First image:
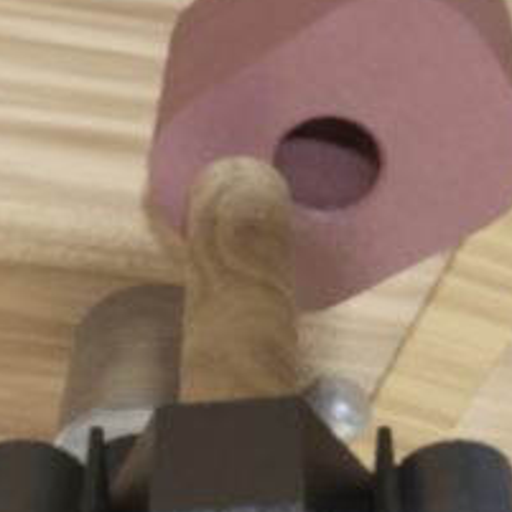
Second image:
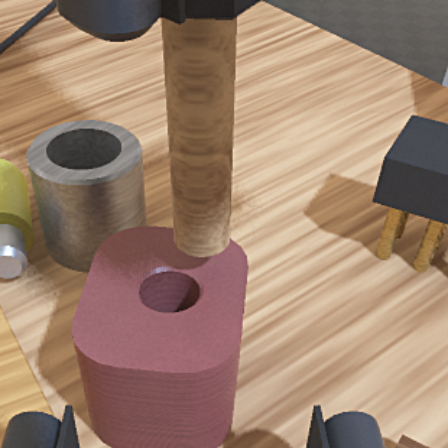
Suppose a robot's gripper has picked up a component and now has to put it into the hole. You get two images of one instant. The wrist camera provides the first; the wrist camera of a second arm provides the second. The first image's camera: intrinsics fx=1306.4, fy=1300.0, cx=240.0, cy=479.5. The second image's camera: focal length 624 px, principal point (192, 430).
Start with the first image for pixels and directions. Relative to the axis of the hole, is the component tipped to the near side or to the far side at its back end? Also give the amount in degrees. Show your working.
If it were straight, the component would be seen about 33° from end-on
It's seen about 33° from end-on
Its back end leans 33 - 33 = 0°
Answer: 0°
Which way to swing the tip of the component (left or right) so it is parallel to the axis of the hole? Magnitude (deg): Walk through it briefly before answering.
Tip at (240, 201)
30 mm back along its center line: (240, 359)
If it were straight, that would be at (228, 358)
The difference has a component of 12.0 px right
At about 9.37 px/mm, that's 12.0 / 9.37 = 1.3 mm
Its back end leans asin(1.3 / 30) = 2° that way, so its tip points left
Answer: right, 2°
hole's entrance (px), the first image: (327, 168)
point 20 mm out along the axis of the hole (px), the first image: (327, 262)
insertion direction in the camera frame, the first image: [0.04, -0.71, 0.70]
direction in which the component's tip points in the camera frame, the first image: [0.00, -0.71, 0.70]
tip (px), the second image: (202, 238)
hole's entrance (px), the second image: (169, 288)
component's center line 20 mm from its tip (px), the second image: (201, 154)
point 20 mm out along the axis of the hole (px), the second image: (167, 211)
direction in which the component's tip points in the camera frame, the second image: [0.02, 0.56, 0.83]
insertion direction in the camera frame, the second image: [-0.01, 0.58, 0.81]
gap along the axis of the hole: 7.8 mm
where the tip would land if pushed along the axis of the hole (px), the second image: (201, 266)
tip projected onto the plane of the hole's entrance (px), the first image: (242, 167)
